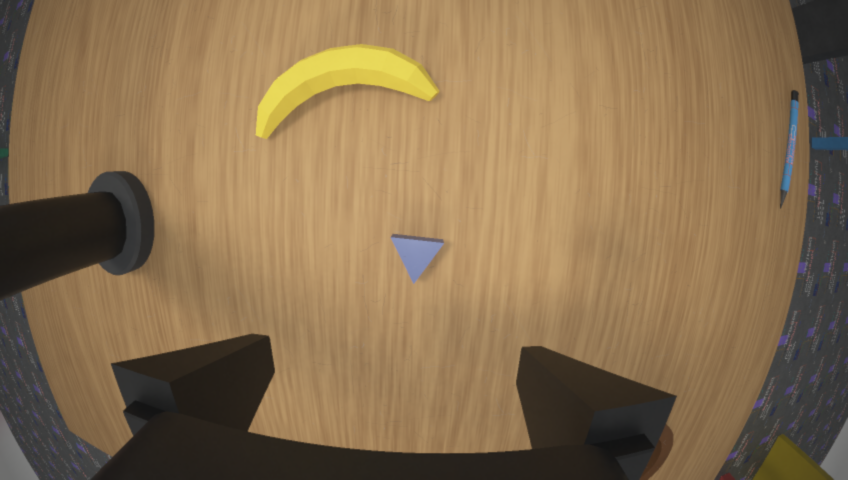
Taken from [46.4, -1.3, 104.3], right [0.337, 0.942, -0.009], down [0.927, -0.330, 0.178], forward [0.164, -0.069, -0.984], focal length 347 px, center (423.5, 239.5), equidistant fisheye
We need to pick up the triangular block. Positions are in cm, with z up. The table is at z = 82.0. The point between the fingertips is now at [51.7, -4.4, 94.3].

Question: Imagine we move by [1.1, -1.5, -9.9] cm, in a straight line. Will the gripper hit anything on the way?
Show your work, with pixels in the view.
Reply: Path of the gripper's tip: [391, 364] to [391, 303]
Height above the table: 12.3 cm to 2.4 cm
Nothing is in the way.
Answer: No

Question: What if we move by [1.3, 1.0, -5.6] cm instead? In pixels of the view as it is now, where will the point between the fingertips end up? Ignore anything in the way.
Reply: [431, 322]

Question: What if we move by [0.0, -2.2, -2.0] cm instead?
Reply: [345, 352]

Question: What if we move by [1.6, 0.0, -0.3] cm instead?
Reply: [408, 394]

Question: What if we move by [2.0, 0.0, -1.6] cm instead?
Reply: [414, 384]

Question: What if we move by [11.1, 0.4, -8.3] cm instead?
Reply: [470, 429]

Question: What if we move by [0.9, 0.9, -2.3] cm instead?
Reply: [427, 346]

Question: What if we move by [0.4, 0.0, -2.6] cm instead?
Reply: [401, 340]

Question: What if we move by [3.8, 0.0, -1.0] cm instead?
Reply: [429, 425]
